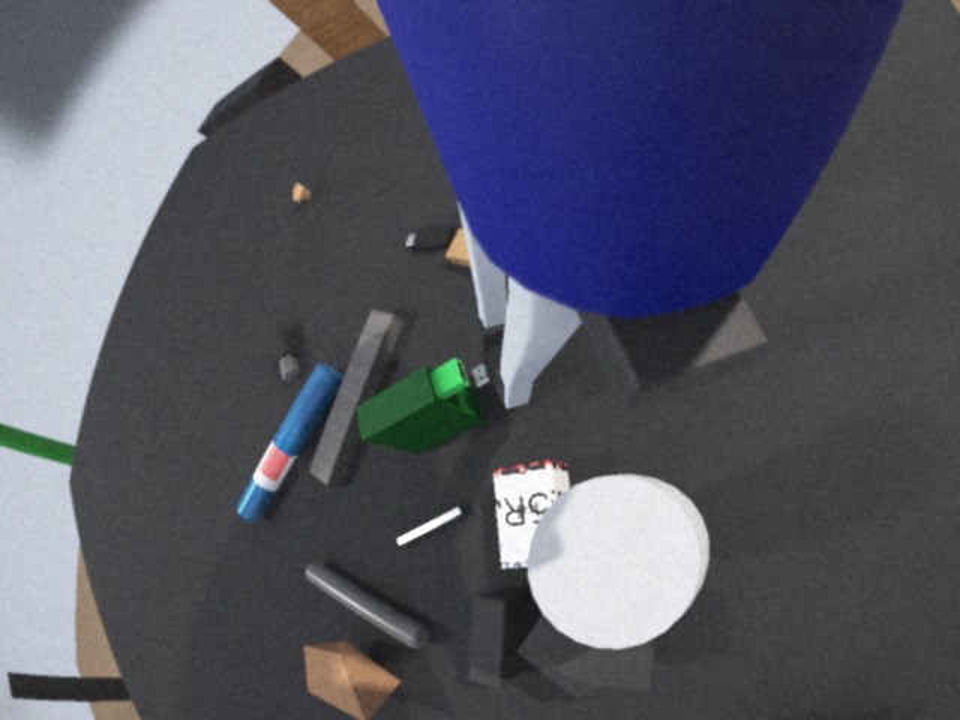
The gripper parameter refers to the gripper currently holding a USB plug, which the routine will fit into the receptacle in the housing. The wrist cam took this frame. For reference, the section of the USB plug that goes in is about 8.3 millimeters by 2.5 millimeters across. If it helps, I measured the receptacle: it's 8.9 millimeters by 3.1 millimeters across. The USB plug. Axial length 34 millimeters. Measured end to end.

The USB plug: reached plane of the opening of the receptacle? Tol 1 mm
yes

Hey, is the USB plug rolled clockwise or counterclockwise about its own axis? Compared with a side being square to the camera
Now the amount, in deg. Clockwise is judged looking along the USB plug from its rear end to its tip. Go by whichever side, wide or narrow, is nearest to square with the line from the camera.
Hard to tell from this view: probably between 39° clockwise and 3° clockwise. I'd look again from closer, or from another side.
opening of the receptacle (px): (461, 371)
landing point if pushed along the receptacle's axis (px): (475, 379)

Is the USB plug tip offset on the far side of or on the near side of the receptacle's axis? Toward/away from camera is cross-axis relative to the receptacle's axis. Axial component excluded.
far side

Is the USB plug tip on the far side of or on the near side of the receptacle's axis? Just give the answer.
far side
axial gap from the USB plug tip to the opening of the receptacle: 0.3 mm

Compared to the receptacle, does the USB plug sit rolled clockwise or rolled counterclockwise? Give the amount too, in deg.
Hard to tell from this view: somewhere between 14° clockwise and 21° counterclockwise. A closer look or another angle would help.
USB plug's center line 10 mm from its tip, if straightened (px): (496, 367)
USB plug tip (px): (476, 378)
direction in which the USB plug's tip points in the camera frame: [-0.77, 0.48, 0.43]
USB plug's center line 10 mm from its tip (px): (494, 367)
